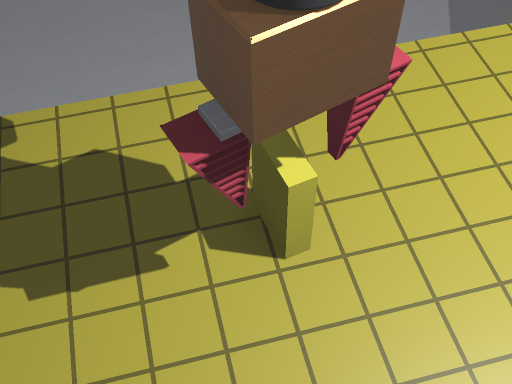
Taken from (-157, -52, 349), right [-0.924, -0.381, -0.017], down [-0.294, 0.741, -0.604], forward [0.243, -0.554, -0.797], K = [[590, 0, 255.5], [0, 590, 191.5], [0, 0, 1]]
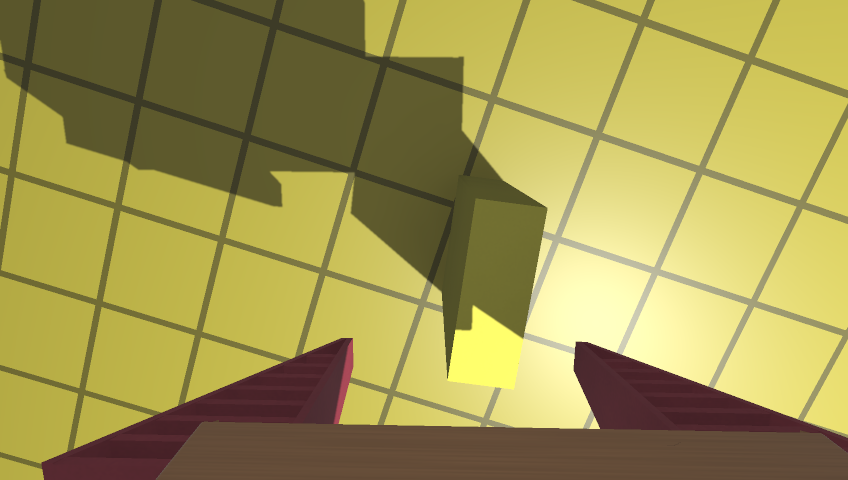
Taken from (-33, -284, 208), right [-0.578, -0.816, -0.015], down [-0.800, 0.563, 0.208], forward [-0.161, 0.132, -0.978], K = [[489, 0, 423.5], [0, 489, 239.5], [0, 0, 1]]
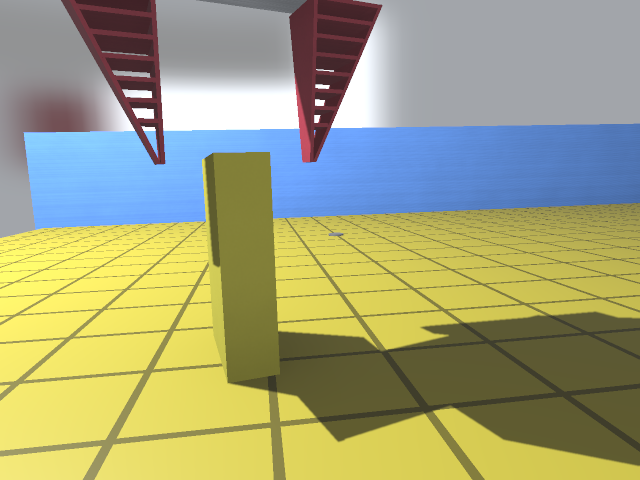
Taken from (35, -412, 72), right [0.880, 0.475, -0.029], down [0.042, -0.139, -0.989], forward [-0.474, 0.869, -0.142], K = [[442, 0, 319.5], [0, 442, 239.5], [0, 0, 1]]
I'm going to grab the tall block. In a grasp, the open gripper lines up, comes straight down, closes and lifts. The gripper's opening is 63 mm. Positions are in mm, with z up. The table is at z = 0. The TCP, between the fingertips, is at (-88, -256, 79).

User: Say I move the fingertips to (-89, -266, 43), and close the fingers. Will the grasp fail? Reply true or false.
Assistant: false
